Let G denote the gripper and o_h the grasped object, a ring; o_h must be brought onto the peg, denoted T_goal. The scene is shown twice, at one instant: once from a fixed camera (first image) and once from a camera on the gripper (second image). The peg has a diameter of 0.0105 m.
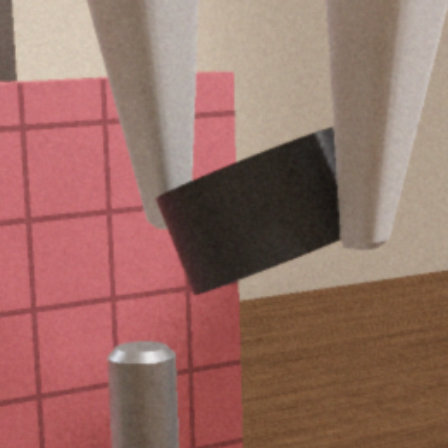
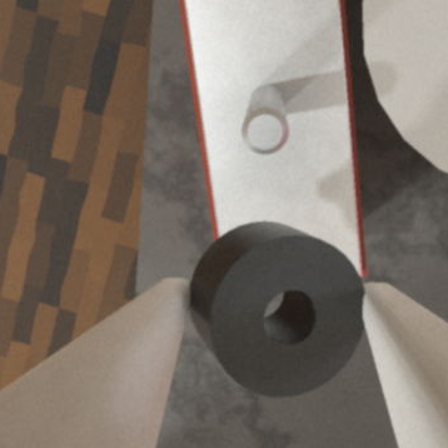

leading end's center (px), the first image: [284, 260]
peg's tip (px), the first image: [141, 346]
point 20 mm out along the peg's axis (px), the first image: [135, 216]
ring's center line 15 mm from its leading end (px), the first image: [251, 176]
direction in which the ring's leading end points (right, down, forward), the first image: [0.37, 0.92, 0.11]
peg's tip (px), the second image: [265, 132]
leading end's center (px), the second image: [260, 293]
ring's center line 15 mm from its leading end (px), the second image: [286, 314]
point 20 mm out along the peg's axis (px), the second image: [264, 147]
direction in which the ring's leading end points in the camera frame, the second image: [-0.25, -0.15, 0.96]
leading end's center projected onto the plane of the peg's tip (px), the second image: [260, 279]
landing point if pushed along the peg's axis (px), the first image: [285, 309]
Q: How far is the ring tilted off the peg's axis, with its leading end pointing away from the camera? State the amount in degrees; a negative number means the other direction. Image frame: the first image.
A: -9
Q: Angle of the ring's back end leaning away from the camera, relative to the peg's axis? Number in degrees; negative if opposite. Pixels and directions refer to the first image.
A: 9
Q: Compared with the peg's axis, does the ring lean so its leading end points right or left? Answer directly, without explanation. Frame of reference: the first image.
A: right
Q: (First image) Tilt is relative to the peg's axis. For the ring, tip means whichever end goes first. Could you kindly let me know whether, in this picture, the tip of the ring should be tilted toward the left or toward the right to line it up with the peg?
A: The tip should be tilted toward the left.
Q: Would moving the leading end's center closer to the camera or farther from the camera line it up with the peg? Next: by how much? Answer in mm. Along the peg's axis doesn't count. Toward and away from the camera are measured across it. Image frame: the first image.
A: closer, 25.7 mm
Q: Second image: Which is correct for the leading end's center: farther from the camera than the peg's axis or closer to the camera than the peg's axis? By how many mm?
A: farther, 34.7 mm
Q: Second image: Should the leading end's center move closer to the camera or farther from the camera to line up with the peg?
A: closer
